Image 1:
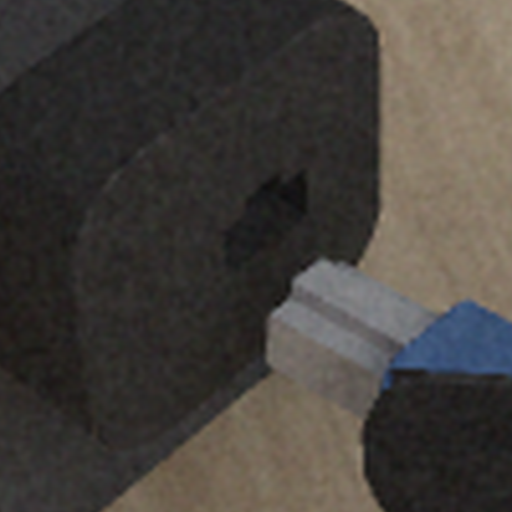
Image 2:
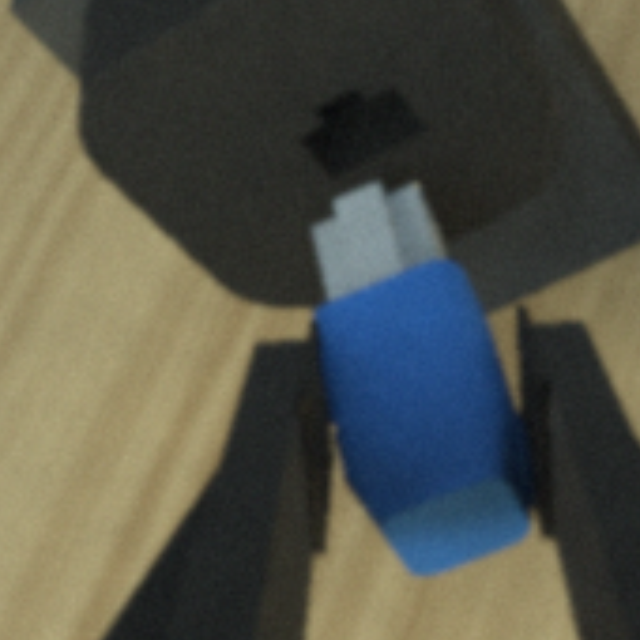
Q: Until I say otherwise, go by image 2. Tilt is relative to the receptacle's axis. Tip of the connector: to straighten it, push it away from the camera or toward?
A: Toward
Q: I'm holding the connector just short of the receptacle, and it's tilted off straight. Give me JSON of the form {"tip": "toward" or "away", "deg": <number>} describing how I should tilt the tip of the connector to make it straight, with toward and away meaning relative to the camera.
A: {"tip": "toward", "deg": 2}
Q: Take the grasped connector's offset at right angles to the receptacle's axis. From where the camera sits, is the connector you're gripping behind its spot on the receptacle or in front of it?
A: Behind
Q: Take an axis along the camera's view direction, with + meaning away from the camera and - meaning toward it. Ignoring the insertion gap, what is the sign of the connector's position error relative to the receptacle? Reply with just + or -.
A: +
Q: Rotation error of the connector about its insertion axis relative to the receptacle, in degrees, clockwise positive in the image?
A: +10
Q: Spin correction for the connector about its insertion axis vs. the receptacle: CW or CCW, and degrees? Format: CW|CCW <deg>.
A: CCW 10
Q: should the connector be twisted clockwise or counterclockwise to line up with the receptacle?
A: counterclockwise
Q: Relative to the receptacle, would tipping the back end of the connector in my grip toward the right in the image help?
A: No
